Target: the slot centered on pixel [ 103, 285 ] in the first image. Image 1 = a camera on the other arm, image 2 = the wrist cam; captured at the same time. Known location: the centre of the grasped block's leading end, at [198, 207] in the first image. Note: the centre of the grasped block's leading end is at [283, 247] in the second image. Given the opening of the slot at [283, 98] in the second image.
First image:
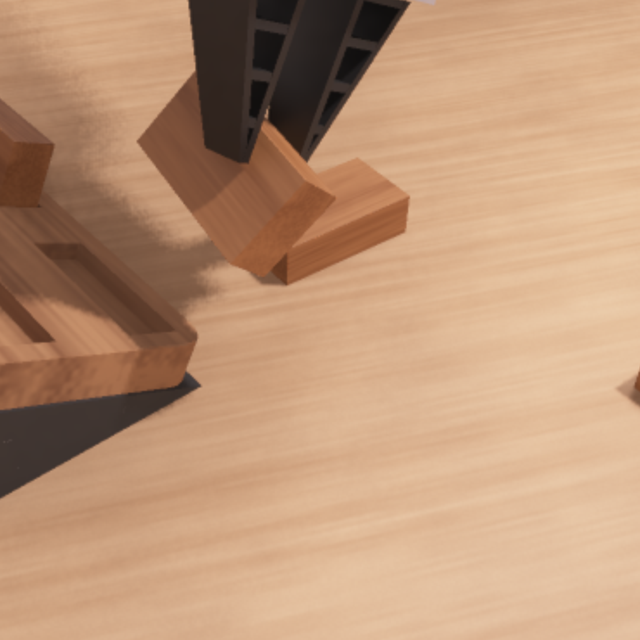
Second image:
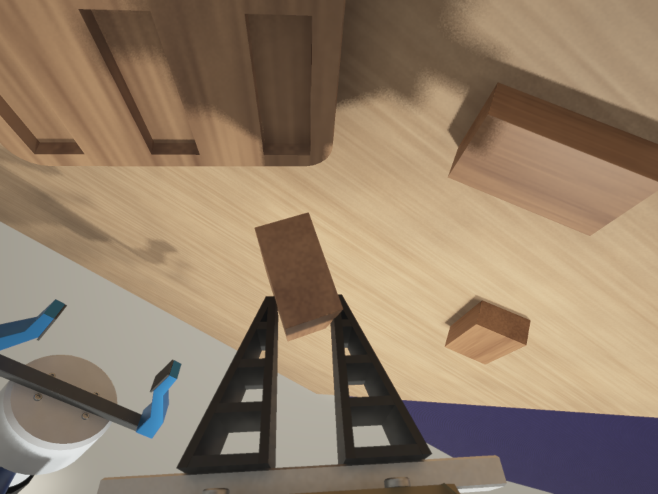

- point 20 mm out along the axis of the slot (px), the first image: [124, 219]
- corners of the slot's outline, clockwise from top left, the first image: [33, 243], [80, 242], [177, 331], [128, 335]
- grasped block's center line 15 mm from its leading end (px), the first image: [238, 161]
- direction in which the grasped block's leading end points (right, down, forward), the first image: [-0.65, 0.70, 0.30]
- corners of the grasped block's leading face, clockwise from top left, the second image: [254, 227], [308, 211], [303, 260], [266, 272]
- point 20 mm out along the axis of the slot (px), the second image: [282, 148]
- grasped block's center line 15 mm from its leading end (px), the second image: [298, 293]
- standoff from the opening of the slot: 36.3 mm
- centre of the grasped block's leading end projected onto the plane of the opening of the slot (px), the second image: [284, 156]
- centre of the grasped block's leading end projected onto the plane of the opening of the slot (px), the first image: [152, 335]
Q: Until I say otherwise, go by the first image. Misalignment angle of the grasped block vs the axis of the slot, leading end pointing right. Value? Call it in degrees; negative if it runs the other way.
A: -21
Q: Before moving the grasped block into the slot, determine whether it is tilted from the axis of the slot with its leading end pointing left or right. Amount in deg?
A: 21° left
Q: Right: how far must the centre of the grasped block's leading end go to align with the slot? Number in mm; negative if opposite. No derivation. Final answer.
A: -16.4
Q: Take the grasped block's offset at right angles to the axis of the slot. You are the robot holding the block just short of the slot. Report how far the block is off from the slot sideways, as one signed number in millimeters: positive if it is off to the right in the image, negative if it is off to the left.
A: +16.4 mm
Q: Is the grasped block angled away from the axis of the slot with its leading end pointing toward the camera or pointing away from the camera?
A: toward
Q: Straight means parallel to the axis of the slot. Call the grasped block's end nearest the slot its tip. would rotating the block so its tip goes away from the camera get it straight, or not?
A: yes
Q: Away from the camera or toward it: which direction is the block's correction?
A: Away from the camera.
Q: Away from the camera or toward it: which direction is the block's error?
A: Toward the camera.
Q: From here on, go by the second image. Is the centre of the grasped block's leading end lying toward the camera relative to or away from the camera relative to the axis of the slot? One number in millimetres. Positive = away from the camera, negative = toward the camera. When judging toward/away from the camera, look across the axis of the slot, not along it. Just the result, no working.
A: +24.7
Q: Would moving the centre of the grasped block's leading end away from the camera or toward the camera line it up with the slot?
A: toward
